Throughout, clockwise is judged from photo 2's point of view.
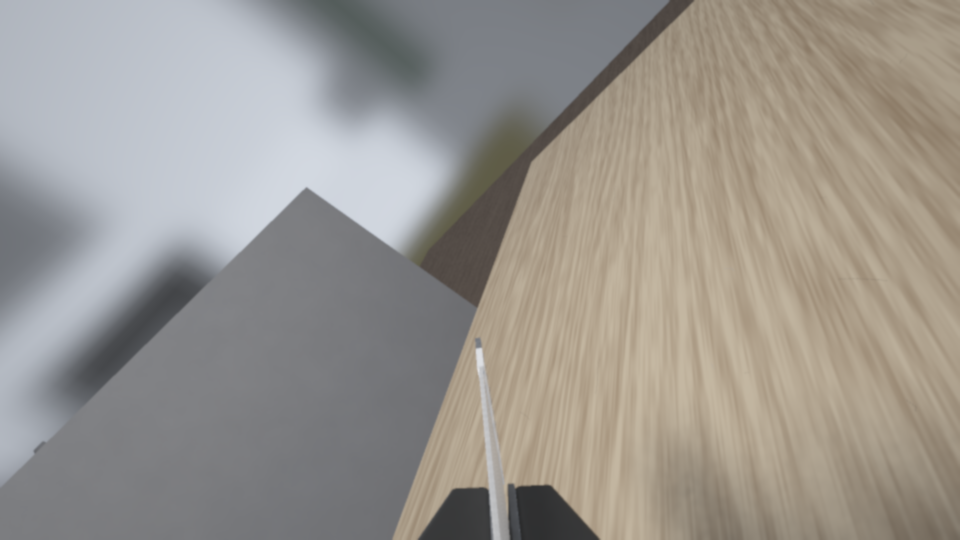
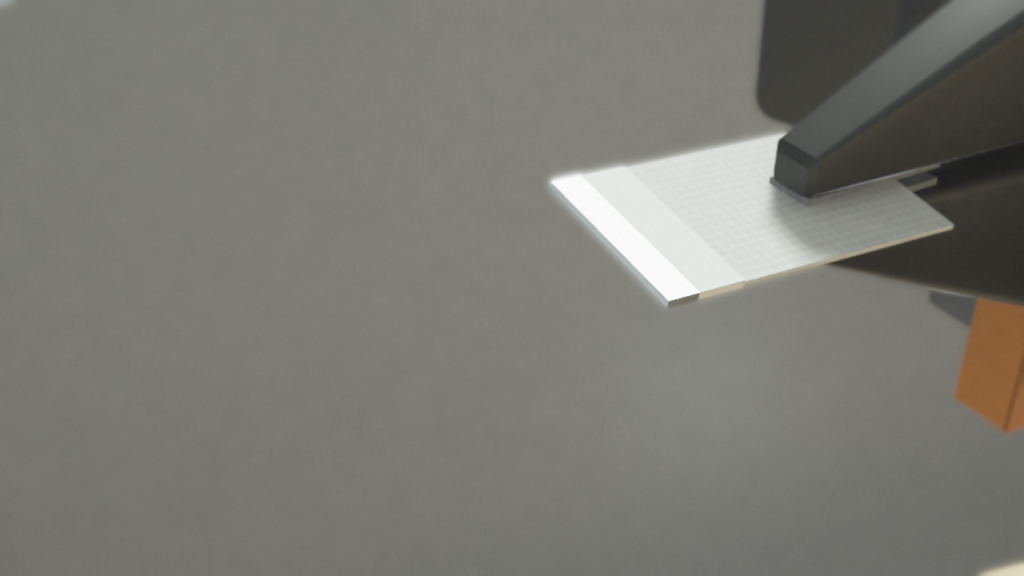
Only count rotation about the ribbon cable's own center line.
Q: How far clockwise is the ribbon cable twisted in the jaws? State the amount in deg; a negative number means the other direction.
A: 7
